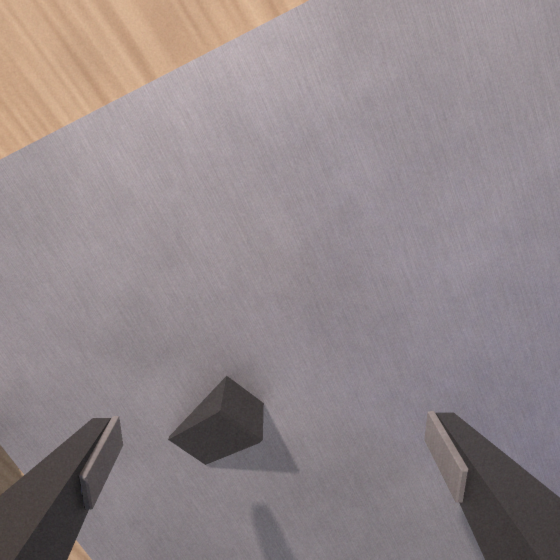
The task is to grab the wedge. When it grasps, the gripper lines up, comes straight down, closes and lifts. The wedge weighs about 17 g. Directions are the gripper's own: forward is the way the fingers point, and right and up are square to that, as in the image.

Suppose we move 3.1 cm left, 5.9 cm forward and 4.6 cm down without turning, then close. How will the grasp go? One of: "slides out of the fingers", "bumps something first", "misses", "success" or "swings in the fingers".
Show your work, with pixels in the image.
Open fingertips: (107, 434) and (312, 430)
Their height above the table: 1.3 cm
Way in: clear.
The fingers overlap it by 1.6 cm from their tips.
They meet a corner or a slope.
That's too steep for friction to hold.
Answer: slides out of the fingers

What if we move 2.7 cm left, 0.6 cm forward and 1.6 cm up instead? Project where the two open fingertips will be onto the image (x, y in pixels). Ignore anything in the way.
(39, 377) and (343, 373)

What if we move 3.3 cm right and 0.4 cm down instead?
(223, 437) and (522, 432)

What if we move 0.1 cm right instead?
(126, 430) and (429, 425)

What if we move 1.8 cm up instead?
(115, 381) and (430, 377)
